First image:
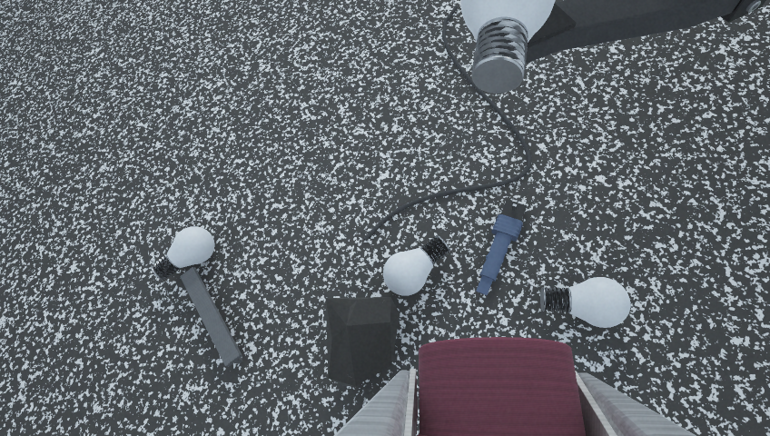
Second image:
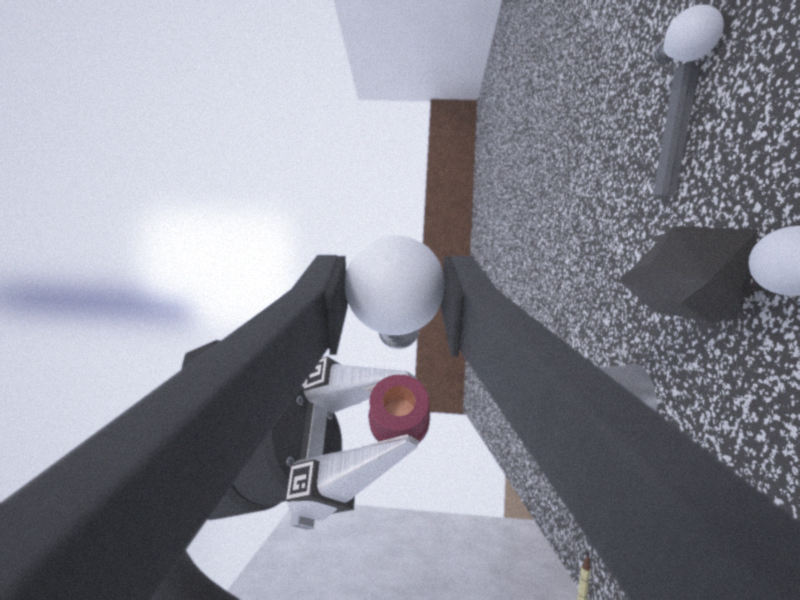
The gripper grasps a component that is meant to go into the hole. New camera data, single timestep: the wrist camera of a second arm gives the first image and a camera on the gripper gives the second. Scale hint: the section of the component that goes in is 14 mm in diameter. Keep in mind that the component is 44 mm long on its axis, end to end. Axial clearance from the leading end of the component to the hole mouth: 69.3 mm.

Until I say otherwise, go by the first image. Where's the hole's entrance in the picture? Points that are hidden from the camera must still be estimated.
(491, 348)
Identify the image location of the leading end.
(497, 77)
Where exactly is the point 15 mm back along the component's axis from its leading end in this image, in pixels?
(502, 35)
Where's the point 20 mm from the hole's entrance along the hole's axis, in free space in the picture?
(483, 251)
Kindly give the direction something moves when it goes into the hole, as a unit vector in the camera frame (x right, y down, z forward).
[-0.02, 0.90, -0.42]
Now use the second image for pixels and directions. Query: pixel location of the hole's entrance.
(399, 400)
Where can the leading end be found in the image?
(398, 330)
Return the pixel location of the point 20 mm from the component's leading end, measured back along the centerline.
(396, 303)
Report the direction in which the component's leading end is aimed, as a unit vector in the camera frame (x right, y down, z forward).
[0.05, 0.47, 0.88]
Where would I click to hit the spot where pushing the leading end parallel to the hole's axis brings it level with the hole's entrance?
(399, 415)
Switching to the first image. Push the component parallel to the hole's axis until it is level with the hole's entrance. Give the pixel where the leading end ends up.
(531, 349)
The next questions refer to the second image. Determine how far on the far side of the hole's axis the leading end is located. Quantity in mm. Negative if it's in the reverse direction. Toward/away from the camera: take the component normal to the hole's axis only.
-7.5
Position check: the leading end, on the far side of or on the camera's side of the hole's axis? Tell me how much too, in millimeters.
7.5 mm to the camera's side
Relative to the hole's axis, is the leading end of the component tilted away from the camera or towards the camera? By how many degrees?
10° away
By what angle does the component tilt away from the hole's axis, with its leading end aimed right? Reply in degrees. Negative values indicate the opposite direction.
2
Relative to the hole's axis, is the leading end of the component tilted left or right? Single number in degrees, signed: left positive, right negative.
-2
